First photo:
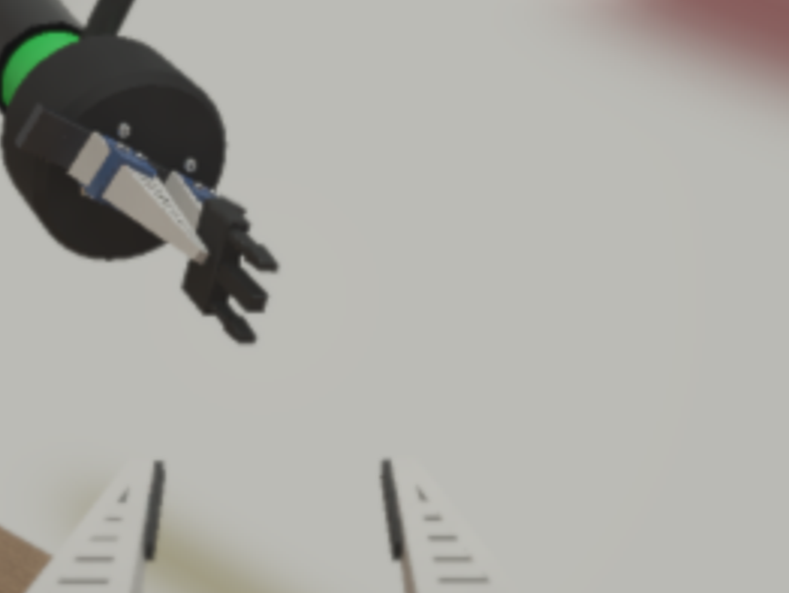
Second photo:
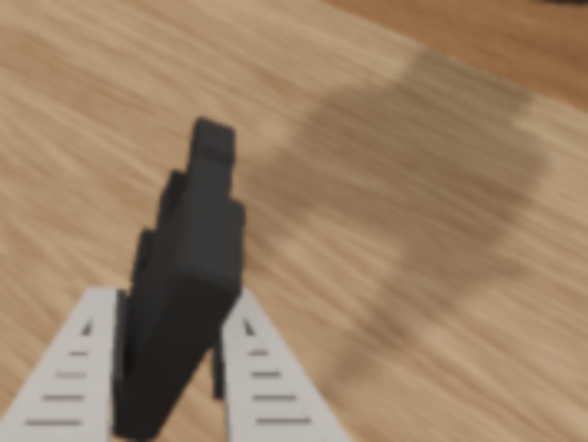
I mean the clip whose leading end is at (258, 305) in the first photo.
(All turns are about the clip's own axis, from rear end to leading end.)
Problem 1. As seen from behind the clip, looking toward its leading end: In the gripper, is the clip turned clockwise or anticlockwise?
Clockwise

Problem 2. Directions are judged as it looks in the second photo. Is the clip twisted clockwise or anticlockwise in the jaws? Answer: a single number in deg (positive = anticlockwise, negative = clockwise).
-21

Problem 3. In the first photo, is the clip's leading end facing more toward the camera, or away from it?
Toward
